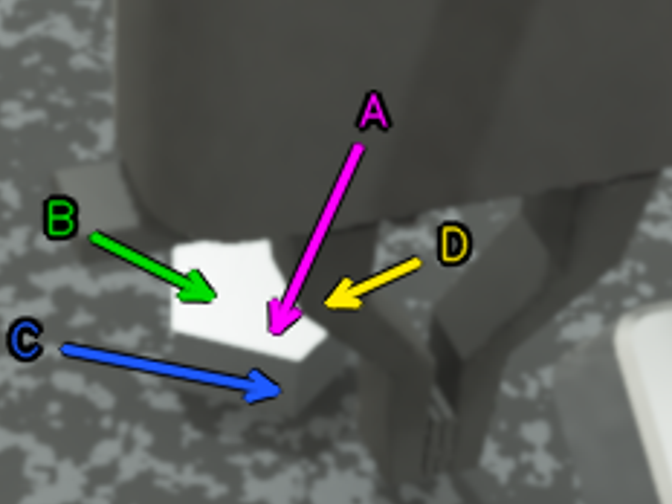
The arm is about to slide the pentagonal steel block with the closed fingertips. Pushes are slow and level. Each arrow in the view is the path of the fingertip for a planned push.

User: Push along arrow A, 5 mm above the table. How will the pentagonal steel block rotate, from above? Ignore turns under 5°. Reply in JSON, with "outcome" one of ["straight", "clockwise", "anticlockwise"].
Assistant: {"outcome": "straight"}
